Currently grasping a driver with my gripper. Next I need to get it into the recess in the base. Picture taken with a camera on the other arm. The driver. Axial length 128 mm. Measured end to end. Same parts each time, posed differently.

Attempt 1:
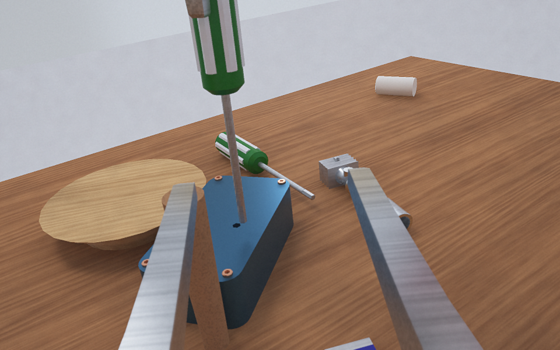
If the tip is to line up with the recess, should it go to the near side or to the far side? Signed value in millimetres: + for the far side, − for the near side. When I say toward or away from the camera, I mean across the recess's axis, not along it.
8.8

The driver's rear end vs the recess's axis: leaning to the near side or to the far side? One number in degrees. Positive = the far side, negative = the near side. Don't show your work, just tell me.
1

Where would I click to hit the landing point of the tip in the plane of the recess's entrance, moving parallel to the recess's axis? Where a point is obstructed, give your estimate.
x=245, y=233

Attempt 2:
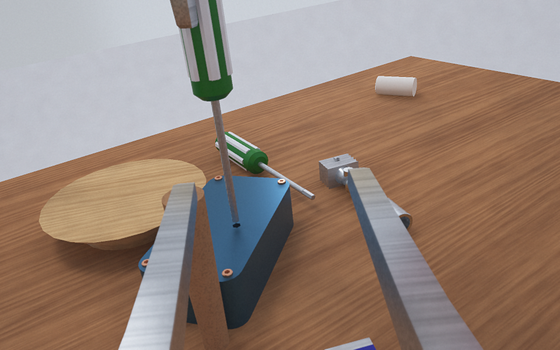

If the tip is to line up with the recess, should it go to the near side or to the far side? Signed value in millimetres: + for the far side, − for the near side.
0.0

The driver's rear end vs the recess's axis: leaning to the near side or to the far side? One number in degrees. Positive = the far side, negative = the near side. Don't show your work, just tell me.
0

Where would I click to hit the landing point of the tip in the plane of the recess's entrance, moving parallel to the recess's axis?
x=236, y=225

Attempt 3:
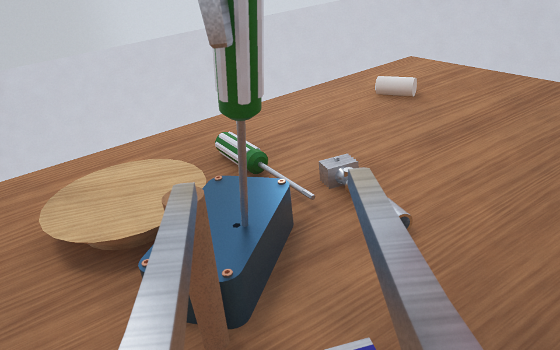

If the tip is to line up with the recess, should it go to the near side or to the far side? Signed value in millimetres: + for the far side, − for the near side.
1.8

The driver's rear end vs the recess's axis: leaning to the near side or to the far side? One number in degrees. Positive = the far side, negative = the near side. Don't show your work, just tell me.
-12

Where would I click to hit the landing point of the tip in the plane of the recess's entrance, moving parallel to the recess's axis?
x=245, y=225

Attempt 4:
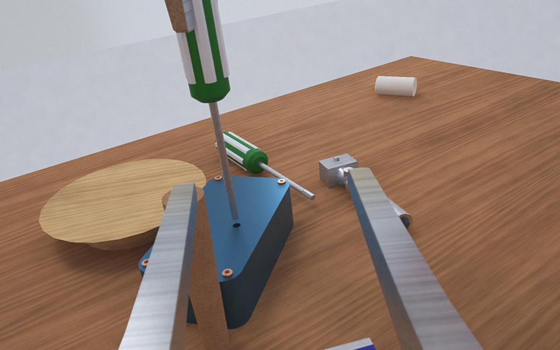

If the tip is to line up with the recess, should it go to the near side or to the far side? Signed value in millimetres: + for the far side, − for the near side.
-3.9

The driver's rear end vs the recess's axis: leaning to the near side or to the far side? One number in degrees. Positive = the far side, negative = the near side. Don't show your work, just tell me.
-2

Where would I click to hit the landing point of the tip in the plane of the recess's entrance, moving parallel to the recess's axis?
x=235, y=221

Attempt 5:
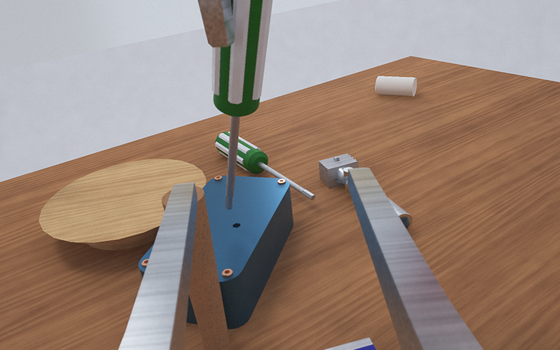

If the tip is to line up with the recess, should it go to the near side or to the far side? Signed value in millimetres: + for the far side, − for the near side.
1.1

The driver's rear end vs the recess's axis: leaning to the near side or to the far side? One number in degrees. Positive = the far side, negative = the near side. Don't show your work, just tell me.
-24

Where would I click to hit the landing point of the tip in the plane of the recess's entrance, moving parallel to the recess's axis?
x=232, y=227

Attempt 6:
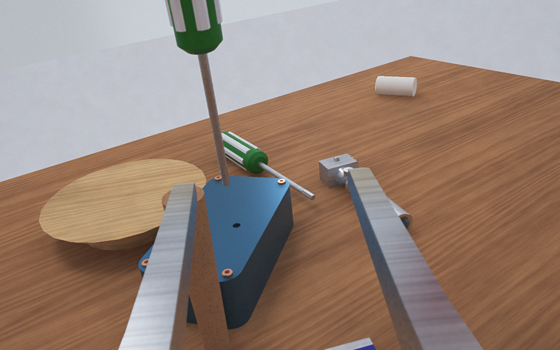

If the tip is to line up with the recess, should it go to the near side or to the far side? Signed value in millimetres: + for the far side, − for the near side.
6.9

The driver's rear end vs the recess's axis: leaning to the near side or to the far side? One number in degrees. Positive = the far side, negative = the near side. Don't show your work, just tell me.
-8

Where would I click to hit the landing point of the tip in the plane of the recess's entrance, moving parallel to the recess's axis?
x=235, y=233

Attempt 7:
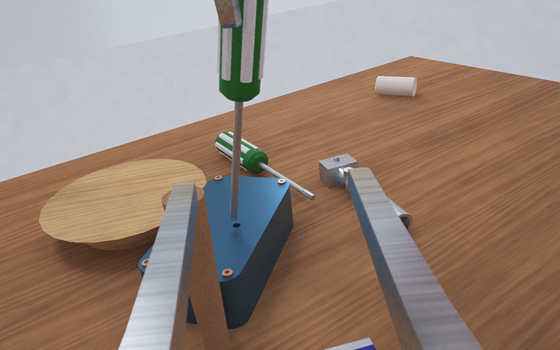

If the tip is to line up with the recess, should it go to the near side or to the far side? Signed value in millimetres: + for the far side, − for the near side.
-0.4

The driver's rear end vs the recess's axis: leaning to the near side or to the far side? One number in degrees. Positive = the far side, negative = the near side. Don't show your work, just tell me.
-5

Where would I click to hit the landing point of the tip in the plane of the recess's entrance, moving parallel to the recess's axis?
x=234, y=225

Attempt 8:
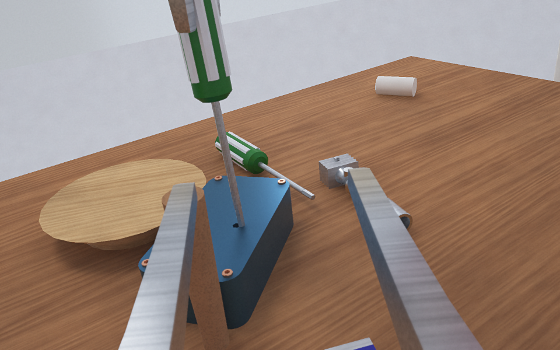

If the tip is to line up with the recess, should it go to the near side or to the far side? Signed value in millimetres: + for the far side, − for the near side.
1.6

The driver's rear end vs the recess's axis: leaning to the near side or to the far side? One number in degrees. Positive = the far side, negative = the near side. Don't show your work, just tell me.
6

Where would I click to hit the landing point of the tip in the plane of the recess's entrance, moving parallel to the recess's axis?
x=242, y=226
